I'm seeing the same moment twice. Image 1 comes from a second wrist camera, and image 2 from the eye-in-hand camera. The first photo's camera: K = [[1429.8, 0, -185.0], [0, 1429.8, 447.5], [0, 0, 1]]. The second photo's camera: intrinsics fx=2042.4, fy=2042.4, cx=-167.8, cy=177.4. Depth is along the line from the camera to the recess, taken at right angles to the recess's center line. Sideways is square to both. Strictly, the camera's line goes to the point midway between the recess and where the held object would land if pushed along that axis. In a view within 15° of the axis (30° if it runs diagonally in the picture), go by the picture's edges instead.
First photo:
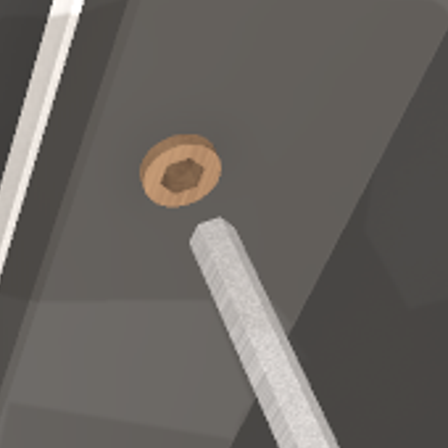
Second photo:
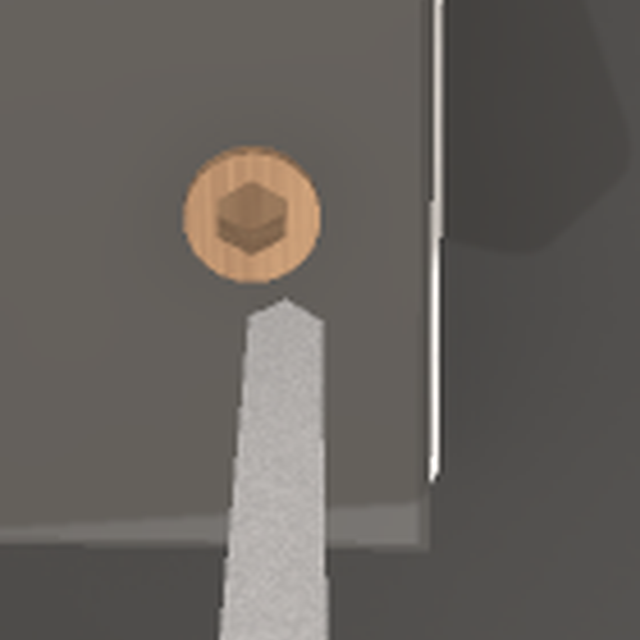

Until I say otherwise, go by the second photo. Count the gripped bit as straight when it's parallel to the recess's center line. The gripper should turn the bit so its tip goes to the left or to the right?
So the tip goes to the left.
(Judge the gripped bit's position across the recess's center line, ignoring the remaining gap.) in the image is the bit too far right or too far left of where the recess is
too far right
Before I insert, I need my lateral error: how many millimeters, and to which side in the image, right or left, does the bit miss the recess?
1.2 mm, right
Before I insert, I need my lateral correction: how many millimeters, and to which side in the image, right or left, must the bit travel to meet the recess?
1.2 mm, left
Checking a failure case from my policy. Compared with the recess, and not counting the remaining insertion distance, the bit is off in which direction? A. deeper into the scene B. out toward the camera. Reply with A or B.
A
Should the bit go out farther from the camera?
No
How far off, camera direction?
3.1 mm too far from the camera.
